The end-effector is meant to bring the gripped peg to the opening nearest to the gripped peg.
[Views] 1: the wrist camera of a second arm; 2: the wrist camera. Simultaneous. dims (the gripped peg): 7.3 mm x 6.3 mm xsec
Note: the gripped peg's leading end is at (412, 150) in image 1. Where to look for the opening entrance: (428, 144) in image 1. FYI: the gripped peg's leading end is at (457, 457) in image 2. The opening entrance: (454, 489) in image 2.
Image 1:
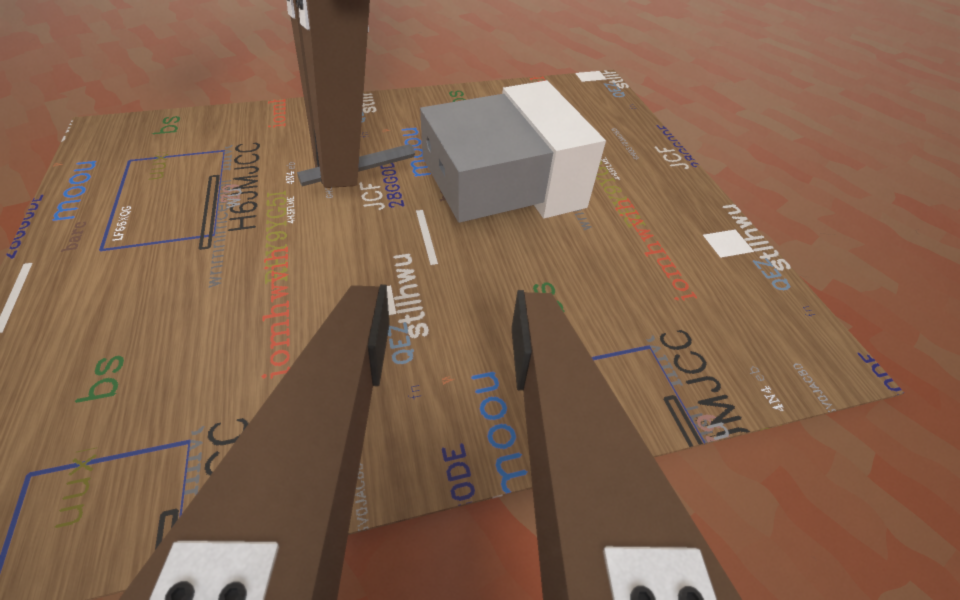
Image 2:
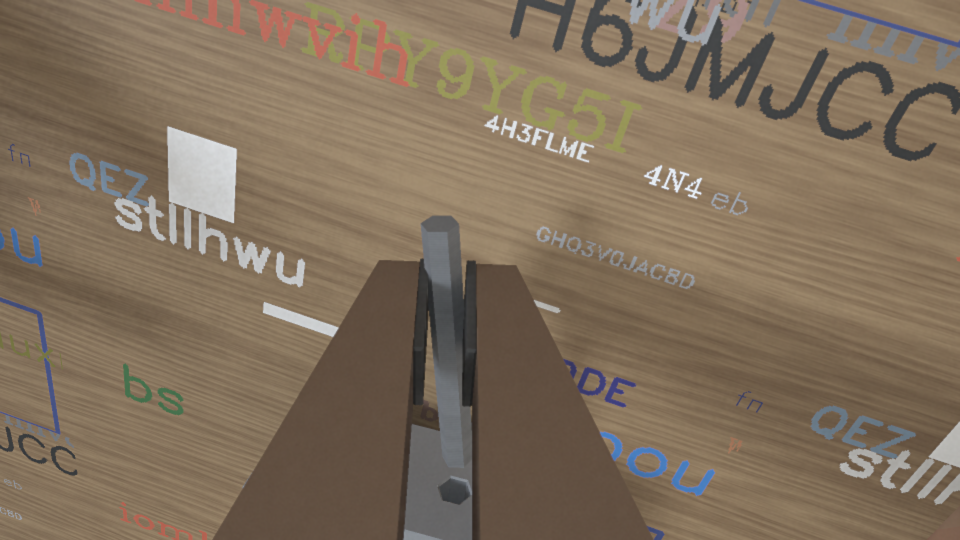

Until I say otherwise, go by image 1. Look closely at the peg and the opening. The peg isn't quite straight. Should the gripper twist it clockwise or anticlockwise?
clockwise
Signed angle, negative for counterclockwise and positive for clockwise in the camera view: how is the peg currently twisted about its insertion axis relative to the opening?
-8°
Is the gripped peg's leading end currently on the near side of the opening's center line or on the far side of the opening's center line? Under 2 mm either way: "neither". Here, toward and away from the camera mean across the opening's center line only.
neither
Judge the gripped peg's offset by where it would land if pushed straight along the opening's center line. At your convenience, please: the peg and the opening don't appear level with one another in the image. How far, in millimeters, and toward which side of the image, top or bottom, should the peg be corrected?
Toward the top, 1.5 mm
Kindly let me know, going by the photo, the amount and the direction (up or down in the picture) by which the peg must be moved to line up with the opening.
Up, 1.5 mm
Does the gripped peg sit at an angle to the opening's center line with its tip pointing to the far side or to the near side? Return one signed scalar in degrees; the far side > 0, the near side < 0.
7
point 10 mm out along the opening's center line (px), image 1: (411, 147)
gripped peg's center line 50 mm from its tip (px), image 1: (323, 173)
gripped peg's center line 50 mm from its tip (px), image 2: (444, 278)
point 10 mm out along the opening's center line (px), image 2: (458, 461)
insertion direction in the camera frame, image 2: [-0.10, 0.83, 0.54]
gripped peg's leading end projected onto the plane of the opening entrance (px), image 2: (454, 484)
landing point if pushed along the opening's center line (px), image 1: (429, 147)
